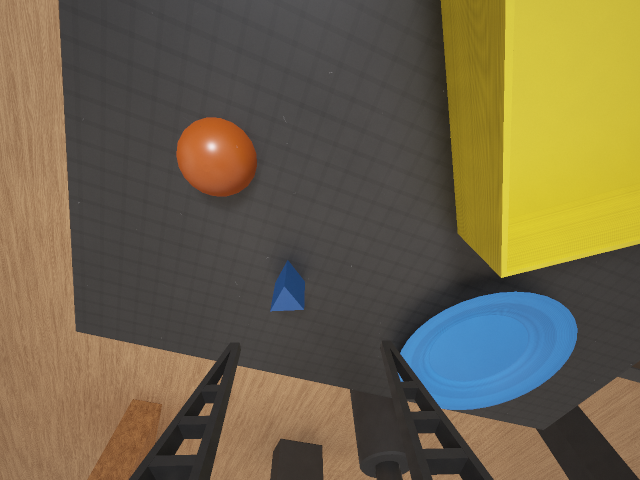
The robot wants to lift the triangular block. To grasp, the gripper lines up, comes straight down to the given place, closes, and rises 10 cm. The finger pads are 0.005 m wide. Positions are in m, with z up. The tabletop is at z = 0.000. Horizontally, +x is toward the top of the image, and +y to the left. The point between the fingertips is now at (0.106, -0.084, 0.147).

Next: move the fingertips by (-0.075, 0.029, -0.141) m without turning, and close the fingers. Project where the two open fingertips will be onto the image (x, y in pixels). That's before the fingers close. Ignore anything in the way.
(252, 284) and (315, 284)

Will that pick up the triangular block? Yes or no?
Yes
